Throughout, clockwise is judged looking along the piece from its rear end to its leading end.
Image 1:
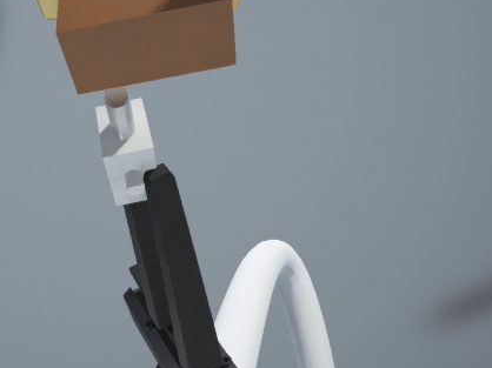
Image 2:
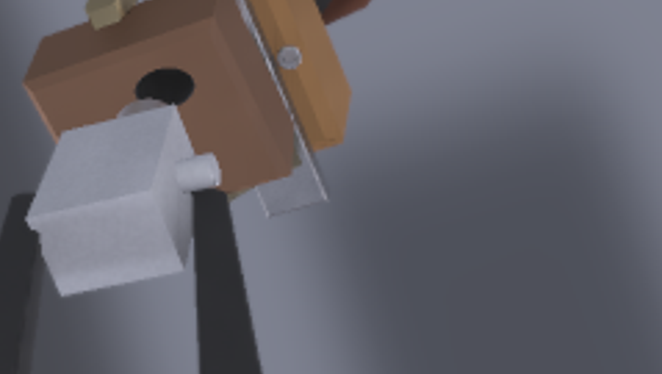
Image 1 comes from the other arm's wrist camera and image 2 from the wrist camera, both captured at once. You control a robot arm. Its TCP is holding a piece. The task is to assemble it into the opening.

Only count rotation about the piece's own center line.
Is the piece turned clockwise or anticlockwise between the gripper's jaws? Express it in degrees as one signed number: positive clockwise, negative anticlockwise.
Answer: -18

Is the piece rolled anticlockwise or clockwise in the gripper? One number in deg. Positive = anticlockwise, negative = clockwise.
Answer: +18
